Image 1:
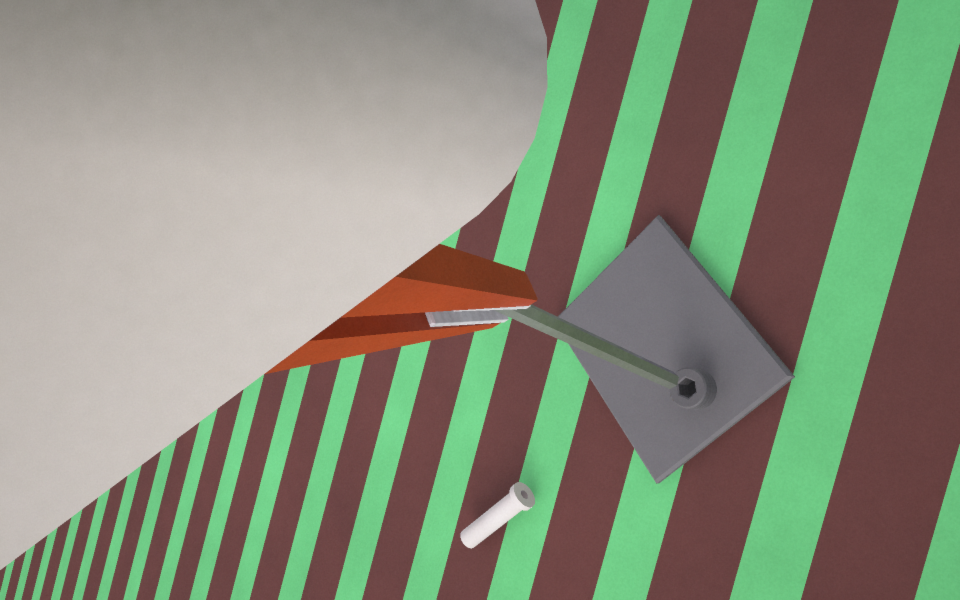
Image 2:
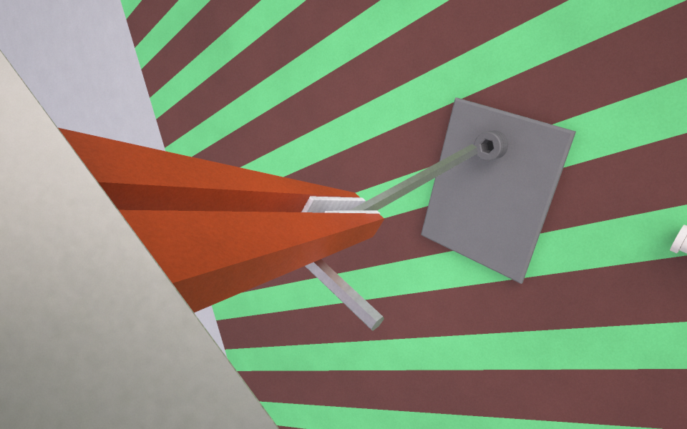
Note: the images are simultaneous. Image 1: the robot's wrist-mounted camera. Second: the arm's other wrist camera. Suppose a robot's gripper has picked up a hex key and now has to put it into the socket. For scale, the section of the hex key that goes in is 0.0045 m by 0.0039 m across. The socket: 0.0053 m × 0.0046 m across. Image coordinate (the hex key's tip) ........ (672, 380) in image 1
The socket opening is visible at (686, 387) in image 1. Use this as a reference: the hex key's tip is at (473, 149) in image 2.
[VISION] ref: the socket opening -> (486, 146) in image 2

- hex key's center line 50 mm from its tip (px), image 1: (533, 316)
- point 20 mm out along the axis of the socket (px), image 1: (646, 381)
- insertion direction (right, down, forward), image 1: [0.68, 0.16, 0.71]
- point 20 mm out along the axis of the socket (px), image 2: (459, 152)
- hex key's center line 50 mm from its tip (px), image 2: (379, 201)
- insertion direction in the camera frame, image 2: [0.66, -0.19, 0.72]
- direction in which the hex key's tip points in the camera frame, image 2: [0.70, -0.38, 0.60]
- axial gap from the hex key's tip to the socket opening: 8.2 mm
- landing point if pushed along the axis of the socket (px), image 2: (483, 147)
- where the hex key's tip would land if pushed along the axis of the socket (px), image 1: (687, 383)

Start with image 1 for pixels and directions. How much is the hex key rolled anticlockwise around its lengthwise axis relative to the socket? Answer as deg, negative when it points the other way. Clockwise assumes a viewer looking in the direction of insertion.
-15

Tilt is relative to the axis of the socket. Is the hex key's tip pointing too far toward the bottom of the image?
Yes

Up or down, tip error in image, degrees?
Down 10°

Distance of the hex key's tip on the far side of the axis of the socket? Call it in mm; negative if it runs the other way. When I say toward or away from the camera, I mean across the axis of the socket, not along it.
-0.2

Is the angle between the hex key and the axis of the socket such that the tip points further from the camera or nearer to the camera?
nearer

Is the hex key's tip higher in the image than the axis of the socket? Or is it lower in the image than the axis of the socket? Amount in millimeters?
higher, 1.2 mm

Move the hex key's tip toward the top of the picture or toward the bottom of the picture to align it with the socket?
down
